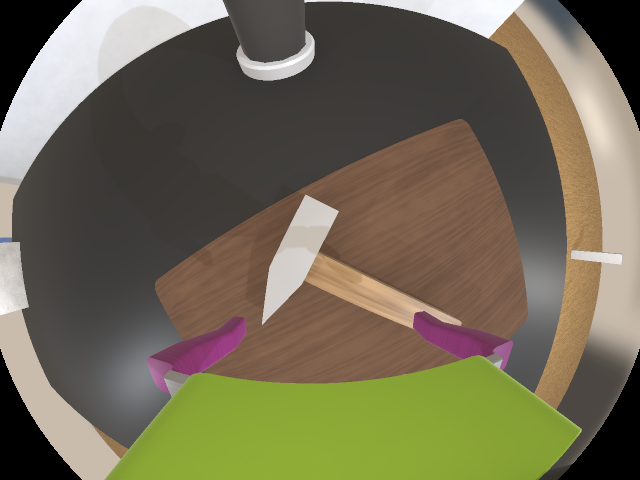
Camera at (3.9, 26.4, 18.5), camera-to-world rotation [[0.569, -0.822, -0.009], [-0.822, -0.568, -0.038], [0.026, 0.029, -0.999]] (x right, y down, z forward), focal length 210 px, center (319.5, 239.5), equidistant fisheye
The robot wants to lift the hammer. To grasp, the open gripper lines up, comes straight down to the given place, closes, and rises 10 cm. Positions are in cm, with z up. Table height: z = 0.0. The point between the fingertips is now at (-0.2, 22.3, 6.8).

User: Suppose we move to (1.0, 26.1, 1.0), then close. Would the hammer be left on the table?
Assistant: No

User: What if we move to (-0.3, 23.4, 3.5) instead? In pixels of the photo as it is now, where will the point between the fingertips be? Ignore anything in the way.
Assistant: (316, 302)

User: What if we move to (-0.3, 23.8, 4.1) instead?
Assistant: (310, 302)
